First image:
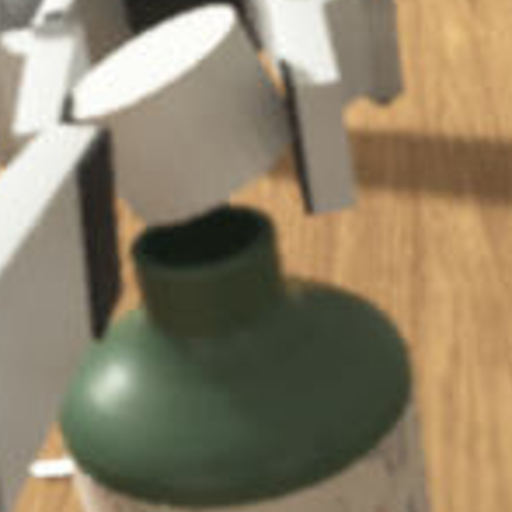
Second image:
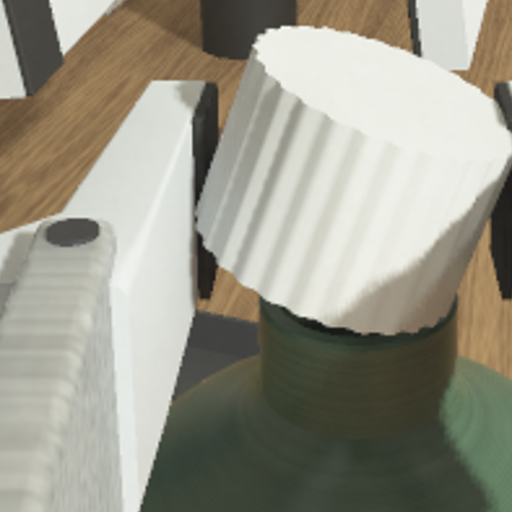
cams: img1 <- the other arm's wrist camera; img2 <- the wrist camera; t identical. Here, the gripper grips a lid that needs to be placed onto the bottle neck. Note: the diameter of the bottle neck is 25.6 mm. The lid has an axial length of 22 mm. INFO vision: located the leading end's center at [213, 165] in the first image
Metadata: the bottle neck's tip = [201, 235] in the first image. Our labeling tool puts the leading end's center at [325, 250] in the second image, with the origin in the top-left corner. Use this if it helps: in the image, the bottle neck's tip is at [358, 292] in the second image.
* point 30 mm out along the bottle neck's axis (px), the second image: [358, 70]
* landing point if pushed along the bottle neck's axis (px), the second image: [325, 320]
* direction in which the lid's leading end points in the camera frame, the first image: [0.45, 0.82, 0.35]

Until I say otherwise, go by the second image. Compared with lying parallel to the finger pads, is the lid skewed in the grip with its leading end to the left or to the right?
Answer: left
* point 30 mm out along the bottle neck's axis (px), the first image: [169, 71]
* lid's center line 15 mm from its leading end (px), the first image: [169, 94]

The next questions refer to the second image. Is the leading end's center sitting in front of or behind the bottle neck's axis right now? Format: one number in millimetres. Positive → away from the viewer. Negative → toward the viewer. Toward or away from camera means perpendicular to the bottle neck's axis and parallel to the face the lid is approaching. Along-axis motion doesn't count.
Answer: -6.6

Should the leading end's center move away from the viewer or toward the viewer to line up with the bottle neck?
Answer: away
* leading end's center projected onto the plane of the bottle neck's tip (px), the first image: [223, 214]
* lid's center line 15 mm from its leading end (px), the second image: [368, 141]

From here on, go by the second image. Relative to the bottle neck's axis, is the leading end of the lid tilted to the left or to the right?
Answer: left

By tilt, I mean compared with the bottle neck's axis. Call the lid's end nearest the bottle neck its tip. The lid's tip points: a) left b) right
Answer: a
